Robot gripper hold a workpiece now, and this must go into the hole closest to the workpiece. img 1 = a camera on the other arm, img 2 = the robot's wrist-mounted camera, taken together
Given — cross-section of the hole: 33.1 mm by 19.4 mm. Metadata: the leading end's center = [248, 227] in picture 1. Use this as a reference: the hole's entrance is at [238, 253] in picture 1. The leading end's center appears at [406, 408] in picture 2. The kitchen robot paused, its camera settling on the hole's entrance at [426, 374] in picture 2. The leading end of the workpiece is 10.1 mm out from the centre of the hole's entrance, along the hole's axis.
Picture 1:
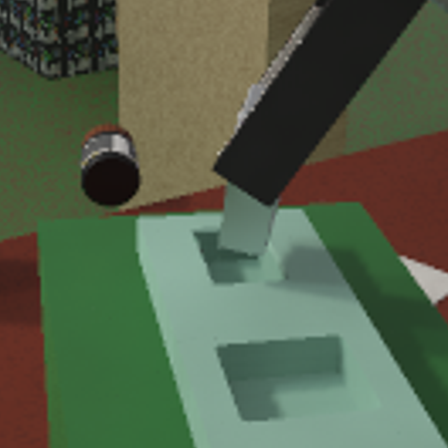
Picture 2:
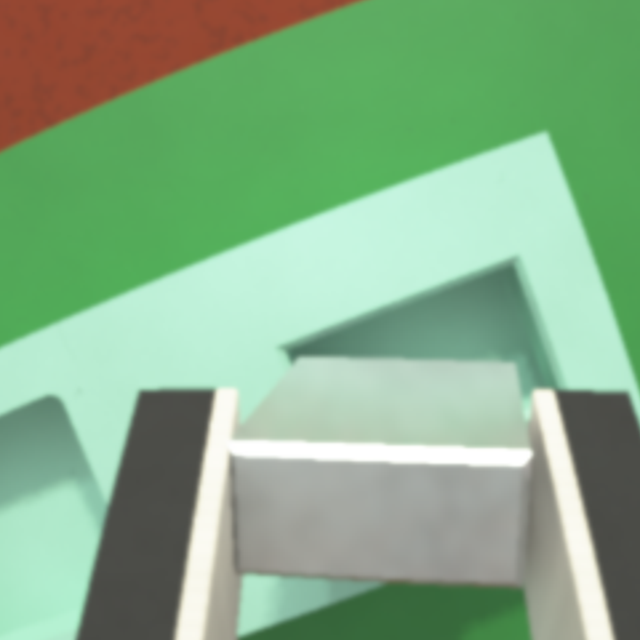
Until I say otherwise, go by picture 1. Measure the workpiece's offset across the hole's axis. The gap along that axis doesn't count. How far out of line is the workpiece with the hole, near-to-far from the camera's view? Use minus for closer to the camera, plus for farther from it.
-4 mm

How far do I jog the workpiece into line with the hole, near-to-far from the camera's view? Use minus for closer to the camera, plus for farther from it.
+4 mm

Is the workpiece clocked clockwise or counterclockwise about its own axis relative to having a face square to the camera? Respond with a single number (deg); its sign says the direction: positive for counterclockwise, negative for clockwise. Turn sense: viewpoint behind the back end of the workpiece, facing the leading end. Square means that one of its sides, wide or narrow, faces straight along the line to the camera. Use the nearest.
-4

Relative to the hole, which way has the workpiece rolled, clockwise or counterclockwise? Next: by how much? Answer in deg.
clockwise, 21 degrees

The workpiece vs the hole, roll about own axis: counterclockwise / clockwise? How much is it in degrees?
clockwise, 21 degrees

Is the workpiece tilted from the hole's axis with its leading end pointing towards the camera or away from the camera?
away

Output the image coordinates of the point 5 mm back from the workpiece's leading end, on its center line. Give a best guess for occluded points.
[251, 212]

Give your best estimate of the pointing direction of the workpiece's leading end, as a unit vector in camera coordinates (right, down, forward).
[-0.14, 0.79, 0.60]

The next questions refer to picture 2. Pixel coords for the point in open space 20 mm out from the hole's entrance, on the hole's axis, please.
[440, 394]

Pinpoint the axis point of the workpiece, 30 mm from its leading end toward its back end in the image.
[383, 490]

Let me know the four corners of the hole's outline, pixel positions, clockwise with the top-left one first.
[284, 351], [515, 263], [563, 397], [337, 483]

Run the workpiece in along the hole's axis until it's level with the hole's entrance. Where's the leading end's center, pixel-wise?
[401, 397]

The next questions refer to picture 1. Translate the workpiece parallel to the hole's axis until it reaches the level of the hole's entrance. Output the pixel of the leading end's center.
[247, 259]
